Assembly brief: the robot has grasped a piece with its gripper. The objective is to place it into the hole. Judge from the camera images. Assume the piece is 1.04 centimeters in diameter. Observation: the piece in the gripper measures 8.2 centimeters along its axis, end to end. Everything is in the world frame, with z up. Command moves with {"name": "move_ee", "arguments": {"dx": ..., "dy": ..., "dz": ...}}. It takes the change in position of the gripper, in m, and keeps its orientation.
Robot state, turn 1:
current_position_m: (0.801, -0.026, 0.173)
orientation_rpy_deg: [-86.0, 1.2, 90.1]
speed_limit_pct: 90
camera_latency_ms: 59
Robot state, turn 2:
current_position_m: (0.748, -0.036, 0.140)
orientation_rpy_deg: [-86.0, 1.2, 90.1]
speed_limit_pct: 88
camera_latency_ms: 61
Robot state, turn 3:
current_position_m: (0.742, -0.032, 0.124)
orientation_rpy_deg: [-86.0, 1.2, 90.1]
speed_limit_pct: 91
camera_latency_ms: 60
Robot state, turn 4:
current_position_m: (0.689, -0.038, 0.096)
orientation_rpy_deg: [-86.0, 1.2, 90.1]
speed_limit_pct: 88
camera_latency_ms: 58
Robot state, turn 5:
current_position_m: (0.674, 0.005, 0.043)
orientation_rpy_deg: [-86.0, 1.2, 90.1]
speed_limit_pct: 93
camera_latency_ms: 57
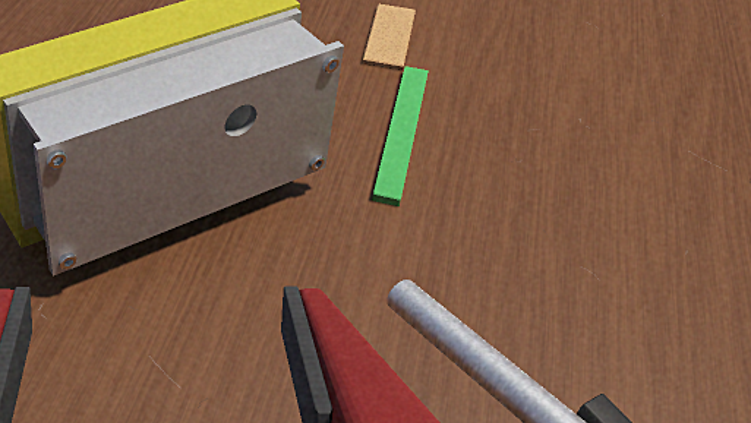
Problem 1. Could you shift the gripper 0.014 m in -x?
{"name": "move_ee", "arguments": {"dx": -0.014, "dy": 0.000, "dz": 0.000}}
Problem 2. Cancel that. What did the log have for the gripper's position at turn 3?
(0.742, -0.032, 0.124)
